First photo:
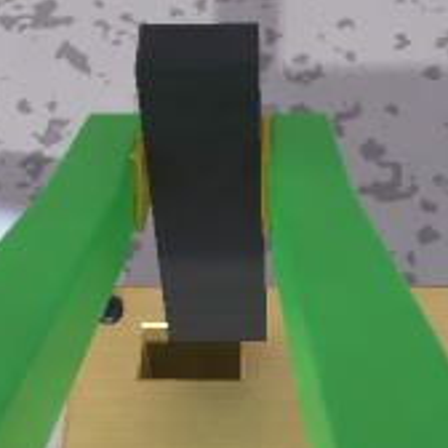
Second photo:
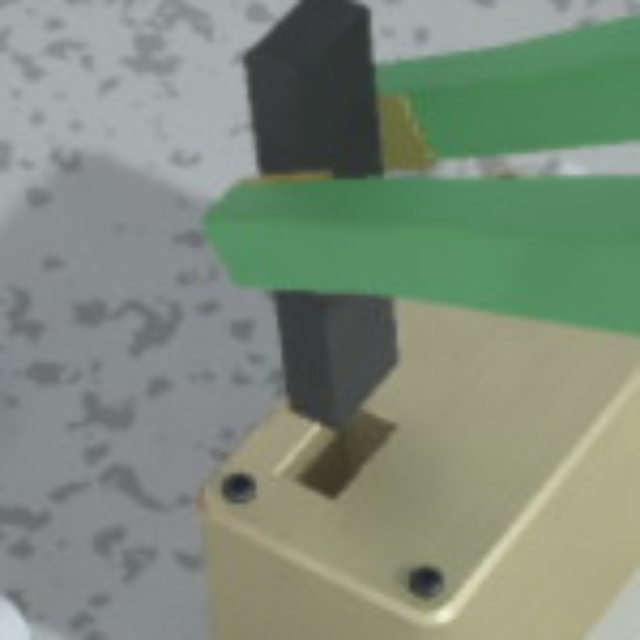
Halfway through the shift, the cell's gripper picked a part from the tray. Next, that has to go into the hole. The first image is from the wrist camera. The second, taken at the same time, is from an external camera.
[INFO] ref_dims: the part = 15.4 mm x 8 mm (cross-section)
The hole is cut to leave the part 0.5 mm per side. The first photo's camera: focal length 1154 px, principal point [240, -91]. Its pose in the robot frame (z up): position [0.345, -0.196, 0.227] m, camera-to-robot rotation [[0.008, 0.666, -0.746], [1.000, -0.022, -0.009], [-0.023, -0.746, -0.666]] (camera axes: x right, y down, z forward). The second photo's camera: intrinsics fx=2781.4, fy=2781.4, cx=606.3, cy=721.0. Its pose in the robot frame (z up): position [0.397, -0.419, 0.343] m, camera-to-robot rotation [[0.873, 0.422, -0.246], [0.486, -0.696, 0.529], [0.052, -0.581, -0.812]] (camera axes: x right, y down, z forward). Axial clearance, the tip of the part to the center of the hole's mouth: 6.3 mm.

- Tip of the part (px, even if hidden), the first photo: [218, 320]
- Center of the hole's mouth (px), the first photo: [191, 351]
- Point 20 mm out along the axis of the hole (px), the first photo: [184, 286]
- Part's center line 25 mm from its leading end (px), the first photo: [211, 225]
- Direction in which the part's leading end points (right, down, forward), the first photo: [0.03, 0.78, 0.63]
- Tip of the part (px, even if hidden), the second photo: [344, 390]
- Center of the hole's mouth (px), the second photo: [339, 447]
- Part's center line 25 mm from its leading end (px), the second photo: [330, 257]
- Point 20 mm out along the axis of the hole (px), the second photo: [335, 347]
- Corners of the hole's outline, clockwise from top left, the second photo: [344, 397], [398, 423], [333, 498], [279, 471]
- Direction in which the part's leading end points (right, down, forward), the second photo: [0.00, 0.60, 0.80]
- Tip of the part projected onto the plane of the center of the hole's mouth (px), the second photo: [345, 421]
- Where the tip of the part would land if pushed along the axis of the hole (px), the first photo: [219, 340]
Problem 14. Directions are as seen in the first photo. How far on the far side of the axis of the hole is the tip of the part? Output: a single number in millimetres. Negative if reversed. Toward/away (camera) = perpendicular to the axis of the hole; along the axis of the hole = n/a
1
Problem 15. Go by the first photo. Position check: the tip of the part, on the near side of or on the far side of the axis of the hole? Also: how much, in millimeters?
Far side, 1 mm
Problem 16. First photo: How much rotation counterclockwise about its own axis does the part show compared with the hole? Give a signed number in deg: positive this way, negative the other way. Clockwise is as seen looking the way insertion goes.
0
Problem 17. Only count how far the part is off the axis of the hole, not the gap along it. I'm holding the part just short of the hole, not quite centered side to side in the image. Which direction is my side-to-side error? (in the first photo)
Rightward.
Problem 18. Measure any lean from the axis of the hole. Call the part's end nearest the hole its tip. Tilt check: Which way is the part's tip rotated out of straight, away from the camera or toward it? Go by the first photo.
The tip is rotated 3° toward the camera.
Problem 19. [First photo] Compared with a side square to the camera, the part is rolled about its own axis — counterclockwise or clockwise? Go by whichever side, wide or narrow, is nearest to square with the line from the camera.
Clockwise
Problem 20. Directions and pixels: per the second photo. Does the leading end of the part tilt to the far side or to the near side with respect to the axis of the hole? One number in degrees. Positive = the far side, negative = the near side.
-1
